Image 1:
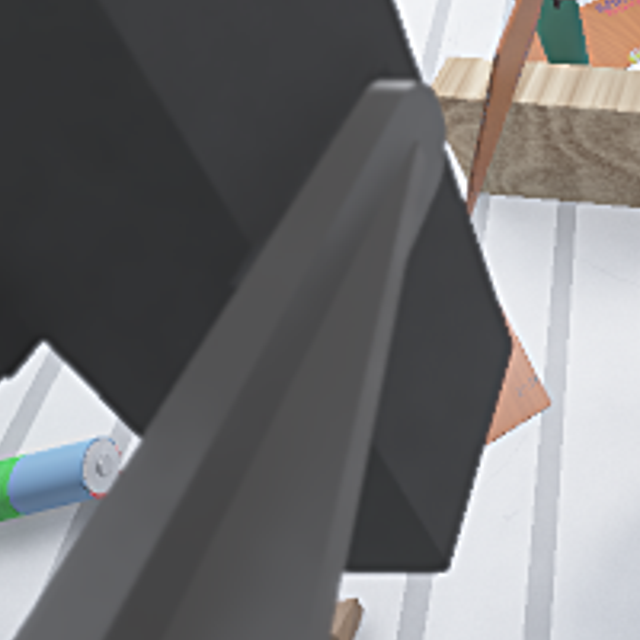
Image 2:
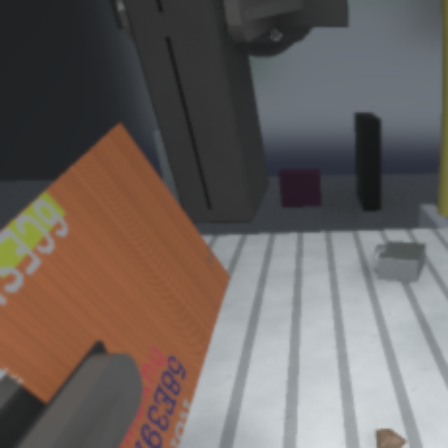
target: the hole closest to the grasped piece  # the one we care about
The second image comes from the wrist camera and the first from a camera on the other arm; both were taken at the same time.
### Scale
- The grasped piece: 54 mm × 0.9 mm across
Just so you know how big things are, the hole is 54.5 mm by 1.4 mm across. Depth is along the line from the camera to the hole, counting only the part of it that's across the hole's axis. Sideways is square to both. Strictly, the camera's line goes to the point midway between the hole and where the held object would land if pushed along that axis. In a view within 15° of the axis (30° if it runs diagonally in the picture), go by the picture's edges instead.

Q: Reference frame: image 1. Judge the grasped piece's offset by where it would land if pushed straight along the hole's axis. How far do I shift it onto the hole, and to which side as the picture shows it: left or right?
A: 6 mm to the left

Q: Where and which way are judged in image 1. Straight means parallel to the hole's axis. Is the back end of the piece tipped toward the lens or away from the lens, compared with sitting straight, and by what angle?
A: Away from the lens, 4°

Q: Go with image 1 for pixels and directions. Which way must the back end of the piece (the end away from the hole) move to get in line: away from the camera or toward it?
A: Toward it

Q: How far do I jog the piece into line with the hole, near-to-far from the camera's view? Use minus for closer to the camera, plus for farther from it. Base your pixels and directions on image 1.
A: -14 mm

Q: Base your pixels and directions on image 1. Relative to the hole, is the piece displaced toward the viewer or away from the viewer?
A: Away from the viewer
